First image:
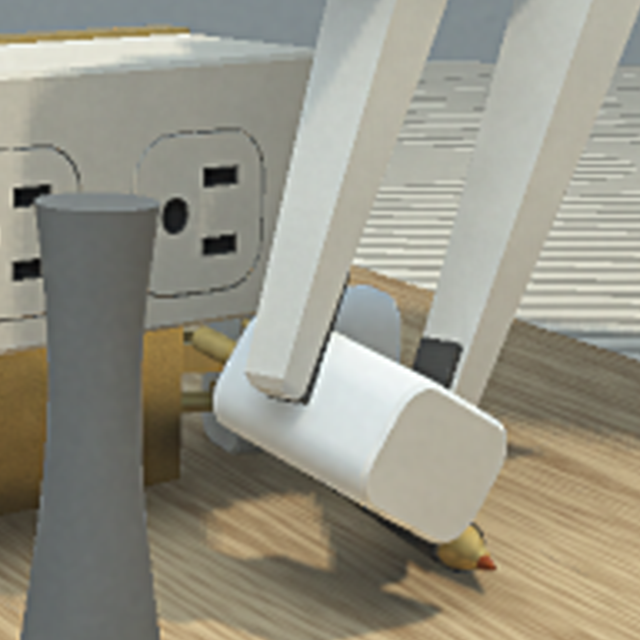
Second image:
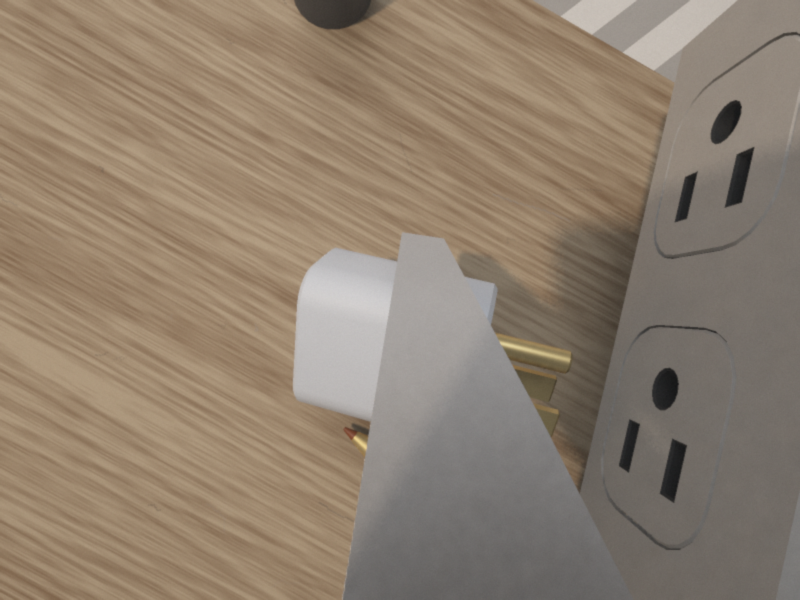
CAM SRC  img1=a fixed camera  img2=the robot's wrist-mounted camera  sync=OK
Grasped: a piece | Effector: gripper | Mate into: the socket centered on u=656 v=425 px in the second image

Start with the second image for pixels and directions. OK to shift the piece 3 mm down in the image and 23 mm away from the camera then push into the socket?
Not yet. That move goes the wrong way. Swing the piece's rear end 11° towards the camera, pivoting on its tip. Turn it 28° counterclockwise, as seen from its rear end. Shift the piece 3 mm down in the image and 23 mm towards the camera. Then push it straight in.
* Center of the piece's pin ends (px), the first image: x=219, y=348
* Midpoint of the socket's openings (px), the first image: x=199, y=213
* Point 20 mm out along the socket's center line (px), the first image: x=276, y=228
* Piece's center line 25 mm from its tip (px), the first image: x=314, y=399
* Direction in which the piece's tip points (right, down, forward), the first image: [-0.60, -0.30, 0.74]
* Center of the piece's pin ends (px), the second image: x=561, y=386
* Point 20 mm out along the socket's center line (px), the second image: x=535, y=396
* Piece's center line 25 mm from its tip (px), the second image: x=443, y=356
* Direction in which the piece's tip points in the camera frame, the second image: [0.96, 0.23, -0.16]
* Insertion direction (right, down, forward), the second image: [0.97, 0.24, 0.03]
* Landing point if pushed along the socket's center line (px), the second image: x=593, y=394
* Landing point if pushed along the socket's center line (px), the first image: x=193, y=341
